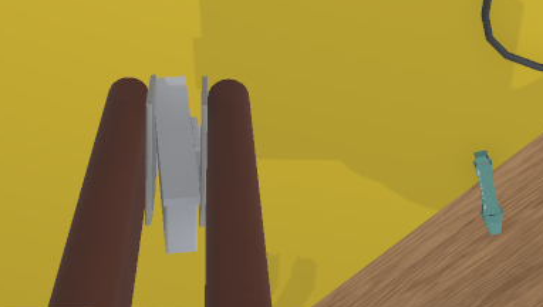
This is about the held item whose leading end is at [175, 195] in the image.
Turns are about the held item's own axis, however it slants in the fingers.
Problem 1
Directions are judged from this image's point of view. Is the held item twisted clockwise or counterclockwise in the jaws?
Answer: counterclockwise

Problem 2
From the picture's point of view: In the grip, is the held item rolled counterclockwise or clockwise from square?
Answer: counterclockwise

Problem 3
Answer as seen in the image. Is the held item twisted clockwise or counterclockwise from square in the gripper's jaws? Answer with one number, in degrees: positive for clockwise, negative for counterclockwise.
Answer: -7.0
